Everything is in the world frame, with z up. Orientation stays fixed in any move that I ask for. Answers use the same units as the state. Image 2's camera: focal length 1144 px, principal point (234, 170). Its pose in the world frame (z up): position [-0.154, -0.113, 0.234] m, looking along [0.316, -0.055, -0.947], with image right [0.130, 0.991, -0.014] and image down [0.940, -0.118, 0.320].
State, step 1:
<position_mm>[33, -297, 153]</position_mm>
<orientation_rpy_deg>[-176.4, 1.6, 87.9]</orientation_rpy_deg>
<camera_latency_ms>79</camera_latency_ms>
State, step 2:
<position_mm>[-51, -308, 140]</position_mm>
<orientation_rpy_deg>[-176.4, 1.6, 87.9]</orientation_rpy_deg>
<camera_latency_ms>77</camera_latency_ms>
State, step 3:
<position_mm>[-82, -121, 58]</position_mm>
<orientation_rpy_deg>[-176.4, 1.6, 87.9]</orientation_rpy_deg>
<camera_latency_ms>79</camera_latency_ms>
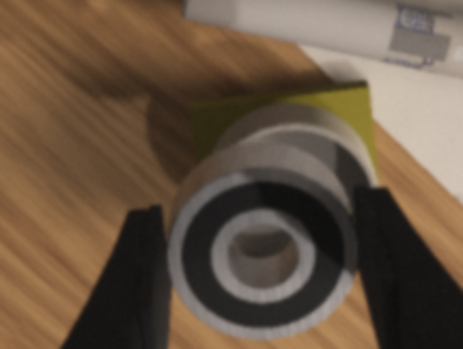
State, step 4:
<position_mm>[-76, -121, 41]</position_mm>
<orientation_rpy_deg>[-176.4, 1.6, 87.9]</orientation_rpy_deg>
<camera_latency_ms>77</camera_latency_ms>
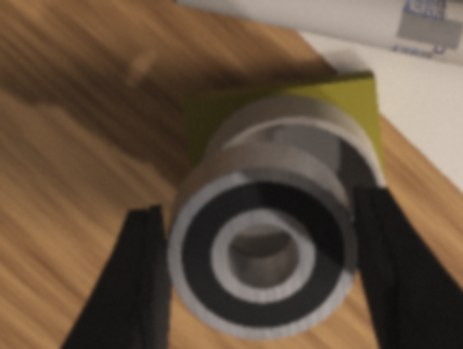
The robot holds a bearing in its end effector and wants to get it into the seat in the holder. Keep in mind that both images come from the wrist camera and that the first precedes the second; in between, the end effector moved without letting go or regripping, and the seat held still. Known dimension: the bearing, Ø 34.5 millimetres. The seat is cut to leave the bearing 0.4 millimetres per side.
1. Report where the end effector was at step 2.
[-51, -308, 140]

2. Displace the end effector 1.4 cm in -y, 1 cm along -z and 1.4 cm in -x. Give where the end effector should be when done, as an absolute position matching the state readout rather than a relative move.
[-90, -135, 31]

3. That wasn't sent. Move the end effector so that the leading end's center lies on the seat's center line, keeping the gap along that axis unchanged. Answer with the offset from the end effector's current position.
[1, 6, 0]
